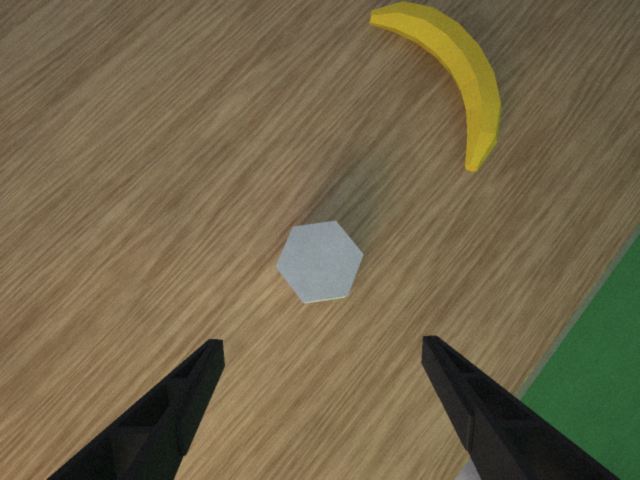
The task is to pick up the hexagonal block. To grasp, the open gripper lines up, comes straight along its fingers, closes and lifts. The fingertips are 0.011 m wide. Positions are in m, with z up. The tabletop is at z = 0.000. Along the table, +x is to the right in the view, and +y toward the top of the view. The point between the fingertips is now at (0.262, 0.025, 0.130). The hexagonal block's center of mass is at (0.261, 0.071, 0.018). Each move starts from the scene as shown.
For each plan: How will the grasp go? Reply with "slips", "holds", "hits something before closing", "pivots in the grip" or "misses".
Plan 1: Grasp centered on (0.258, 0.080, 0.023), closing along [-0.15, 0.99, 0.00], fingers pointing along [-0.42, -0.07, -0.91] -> holds
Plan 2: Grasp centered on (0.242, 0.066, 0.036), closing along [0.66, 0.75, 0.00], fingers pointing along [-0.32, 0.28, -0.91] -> hits something before closing
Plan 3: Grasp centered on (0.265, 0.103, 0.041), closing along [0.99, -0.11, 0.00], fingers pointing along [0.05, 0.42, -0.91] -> misses
